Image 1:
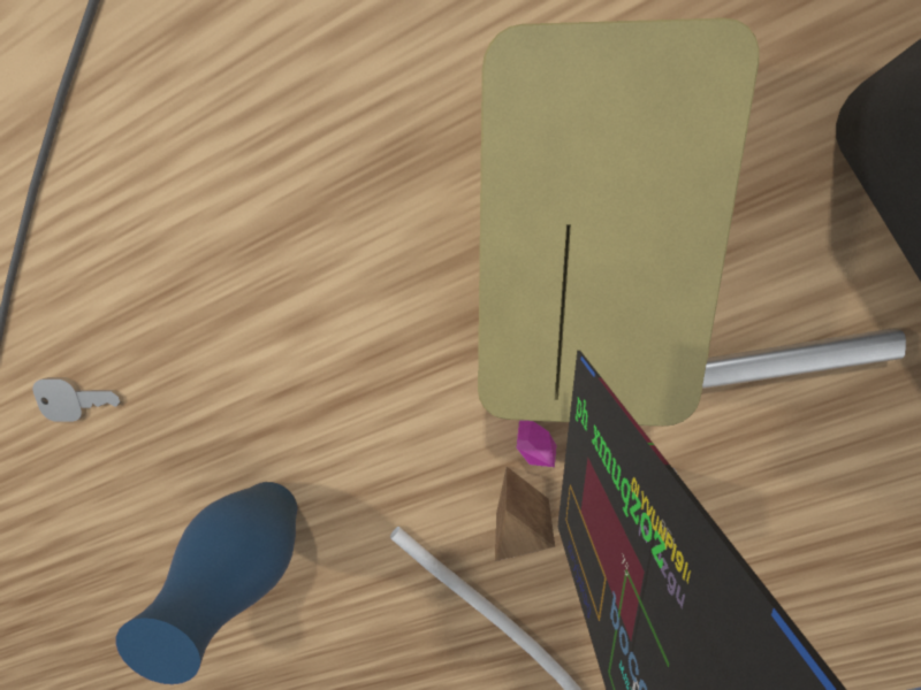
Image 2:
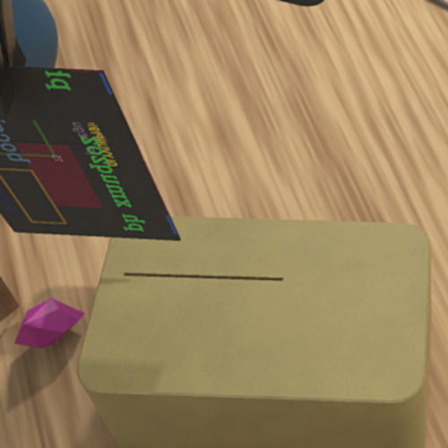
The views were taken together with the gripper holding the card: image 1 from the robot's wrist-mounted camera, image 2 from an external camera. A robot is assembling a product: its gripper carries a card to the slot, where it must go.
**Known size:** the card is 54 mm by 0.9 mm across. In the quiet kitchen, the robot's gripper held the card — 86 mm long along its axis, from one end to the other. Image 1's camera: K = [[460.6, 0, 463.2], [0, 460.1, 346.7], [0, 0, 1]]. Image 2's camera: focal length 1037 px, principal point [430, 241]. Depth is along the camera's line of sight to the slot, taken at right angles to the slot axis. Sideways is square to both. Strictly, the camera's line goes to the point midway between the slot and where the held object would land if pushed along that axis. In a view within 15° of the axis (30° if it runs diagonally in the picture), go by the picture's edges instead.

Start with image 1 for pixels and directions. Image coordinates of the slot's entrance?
[562, 317]

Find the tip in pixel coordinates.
[568, 444]

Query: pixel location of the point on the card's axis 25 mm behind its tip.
[593, 501]

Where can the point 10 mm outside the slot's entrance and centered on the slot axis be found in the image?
[566, 326]

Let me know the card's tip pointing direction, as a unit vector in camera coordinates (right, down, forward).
[-0.01, -0.31, 0.95]

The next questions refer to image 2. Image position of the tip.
[97, 235]

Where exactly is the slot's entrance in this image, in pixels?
[203, 276]

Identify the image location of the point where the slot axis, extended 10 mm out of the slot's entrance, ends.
[197, 260]

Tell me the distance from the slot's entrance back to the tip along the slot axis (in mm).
23.7

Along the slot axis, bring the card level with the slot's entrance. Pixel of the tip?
[116, 275]

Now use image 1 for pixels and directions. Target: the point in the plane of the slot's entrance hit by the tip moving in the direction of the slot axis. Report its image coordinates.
[558, 406]

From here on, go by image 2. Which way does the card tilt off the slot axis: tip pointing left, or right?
right

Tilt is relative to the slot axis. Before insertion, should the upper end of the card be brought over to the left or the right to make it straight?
right

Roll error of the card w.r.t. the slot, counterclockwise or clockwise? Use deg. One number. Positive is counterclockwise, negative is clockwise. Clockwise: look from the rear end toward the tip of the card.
-1.5

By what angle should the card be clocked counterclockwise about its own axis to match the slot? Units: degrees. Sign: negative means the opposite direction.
1.5

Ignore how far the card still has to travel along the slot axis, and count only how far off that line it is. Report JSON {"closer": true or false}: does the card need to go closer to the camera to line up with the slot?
{"closer": true}

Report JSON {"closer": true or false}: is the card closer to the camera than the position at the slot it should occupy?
{"closer": false}

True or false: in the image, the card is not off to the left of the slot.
False

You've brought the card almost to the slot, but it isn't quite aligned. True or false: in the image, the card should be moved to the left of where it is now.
False

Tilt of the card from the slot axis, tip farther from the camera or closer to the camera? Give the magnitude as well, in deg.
4.8° farther

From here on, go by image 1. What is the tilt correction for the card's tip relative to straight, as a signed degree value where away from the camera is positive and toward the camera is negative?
+2.2°

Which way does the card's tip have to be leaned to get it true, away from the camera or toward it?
Away

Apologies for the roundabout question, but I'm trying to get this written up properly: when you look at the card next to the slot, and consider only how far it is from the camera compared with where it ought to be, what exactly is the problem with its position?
It's too far from the camera

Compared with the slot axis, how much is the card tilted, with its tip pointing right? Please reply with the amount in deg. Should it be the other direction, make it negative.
-5.2

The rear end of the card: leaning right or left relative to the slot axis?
right
